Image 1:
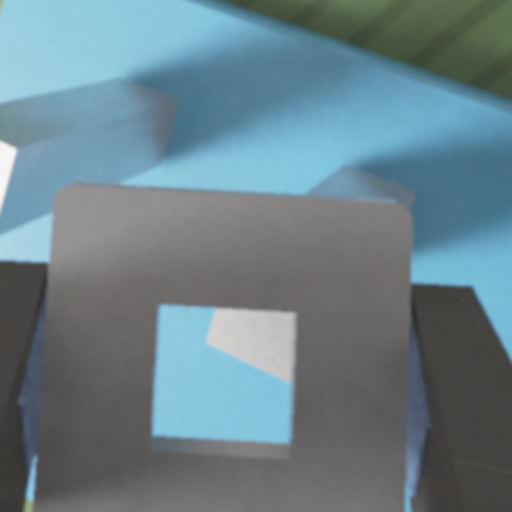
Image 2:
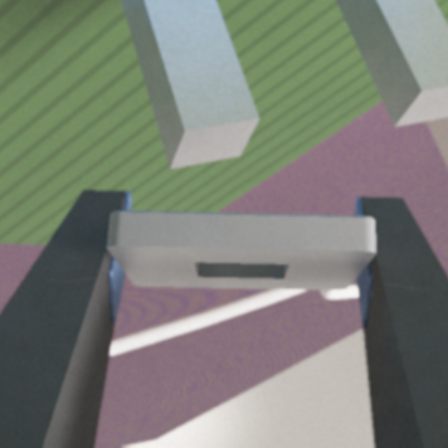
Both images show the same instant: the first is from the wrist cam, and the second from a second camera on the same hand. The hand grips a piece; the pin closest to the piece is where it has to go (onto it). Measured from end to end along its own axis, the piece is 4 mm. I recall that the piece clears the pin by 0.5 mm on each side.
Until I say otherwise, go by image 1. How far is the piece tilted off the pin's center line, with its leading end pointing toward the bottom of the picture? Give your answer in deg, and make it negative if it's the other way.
+7
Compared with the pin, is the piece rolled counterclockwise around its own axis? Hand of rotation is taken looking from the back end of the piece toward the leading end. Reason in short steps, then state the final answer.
Across its leading end, its midline runs from (49, 358) to (400, 379)
Matched to the pin, that would run from (59, 309) to (392, 429)
So it's rolled about 16° counterclockwise
So: Yes
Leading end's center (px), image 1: (224, 368)
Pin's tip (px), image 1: (269, 316)
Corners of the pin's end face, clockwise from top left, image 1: (235, 245), (335, 288), (303, 389), (206, 342)
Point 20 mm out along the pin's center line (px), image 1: (202, 386)
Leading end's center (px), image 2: (242, 239)
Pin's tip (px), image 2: (214, 144)
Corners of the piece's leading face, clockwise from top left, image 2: (108, 209), (376, 215), (345, 262), (137, 257)
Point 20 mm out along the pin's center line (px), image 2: (255, 270)
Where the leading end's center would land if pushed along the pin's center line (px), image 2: (211, 144)
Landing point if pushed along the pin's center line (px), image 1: (272, 317)
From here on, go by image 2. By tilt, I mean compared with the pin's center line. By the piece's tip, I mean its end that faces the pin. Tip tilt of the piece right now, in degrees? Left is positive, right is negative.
-20°
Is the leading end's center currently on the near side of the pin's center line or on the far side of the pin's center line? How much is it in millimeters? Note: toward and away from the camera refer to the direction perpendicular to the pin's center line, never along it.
Near side, 0.1 mm
